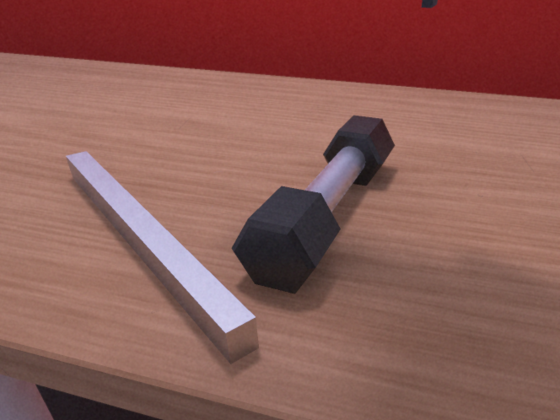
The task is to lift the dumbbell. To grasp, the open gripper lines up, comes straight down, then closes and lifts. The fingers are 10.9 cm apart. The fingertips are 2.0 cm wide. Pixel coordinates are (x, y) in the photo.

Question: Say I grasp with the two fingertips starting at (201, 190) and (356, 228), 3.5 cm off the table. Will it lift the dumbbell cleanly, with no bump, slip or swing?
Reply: No.
